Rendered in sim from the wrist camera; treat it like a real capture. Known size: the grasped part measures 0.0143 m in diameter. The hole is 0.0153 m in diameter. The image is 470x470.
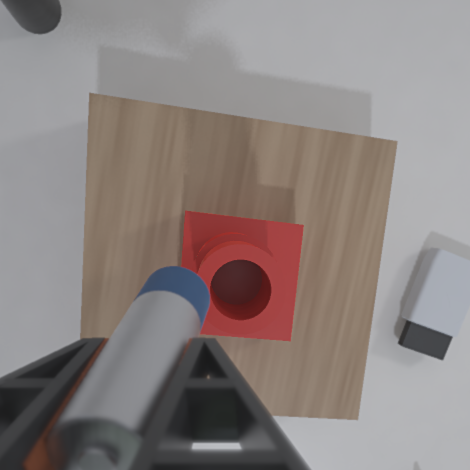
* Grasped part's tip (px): (177, 295)
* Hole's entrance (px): (241, 290)
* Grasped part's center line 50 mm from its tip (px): (99, 458)
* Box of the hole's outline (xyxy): [210, 259, 271, 320]
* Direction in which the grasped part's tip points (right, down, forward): [0.00, -0.50, 0.87]
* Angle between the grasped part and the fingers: 0 degrees

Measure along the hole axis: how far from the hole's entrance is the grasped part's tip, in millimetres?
Can't tell exactly from nearly end-on: about 11 to 26 mm. A look from the side would help.
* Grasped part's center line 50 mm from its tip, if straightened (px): (150, 349)
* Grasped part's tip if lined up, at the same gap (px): (244, 298)

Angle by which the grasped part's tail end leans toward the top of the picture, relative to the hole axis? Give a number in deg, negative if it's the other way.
-18

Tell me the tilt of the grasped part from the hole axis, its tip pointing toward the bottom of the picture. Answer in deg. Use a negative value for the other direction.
-18

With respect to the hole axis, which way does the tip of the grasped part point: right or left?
Right

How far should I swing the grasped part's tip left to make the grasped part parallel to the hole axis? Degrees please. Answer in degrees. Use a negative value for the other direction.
9

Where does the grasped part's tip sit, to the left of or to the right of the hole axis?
Left

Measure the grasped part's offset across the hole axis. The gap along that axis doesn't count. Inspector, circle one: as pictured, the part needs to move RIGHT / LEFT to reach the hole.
Right

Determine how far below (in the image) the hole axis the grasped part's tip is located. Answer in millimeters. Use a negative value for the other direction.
-0.9

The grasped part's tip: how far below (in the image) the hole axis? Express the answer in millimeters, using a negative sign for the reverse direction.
-0.9
